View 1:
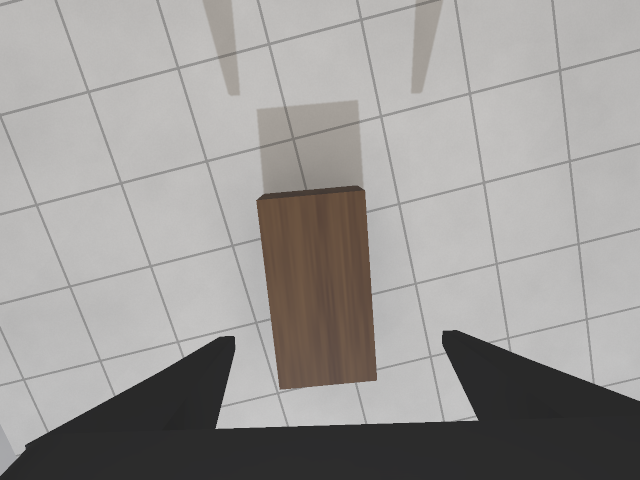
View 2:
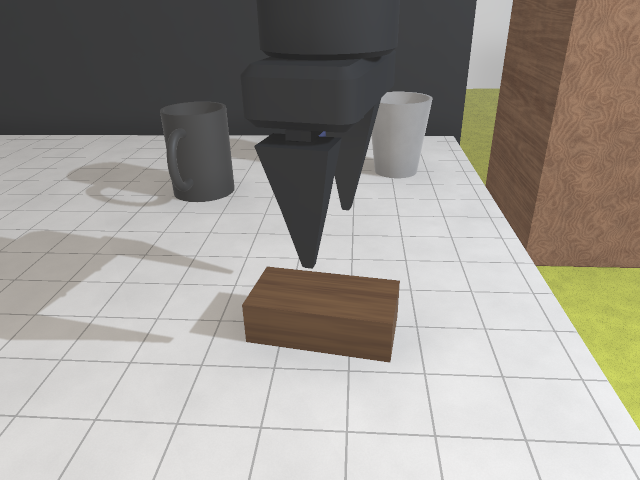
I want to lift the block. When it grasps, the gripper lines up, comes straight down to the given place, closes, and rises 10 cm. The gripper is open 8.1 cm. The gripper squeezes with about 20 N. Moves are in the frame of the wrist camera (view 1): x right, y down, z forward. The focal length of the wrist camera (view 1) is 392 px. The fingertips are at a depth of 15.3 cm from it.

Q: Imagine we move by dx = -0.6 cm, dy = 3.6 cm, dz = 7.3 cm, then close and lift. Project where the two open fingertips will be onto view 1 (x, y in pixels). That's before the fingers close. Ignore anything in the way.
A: [251, 371] and [392, 367]

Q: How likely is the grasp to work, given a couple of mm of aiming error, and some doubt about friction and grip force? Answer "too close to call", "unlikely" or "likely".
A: too close to call

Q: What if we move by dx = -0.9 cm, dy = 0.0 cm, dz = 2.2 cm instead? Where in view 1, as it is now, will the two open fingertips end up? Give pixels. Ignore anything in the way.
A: [225, 328] and [406, 323]

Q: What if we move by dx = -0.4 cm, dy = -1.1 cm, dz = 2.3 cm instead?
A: [237, 305] and [418, 301]

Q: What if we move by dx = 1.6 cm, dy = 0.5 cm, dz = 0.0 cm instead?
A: [276, 355] and [483, 350]

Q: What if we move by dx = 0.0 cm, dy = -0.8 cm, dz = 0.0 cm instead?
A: [235, 322] and [442, 317]

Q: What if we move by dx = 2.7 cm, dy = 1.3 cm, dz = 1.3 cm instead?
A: [306, 364] and [496, 359]

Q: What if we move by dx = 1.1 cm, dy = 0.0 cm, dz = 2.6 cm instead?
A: [271, 327] and [448, 322]
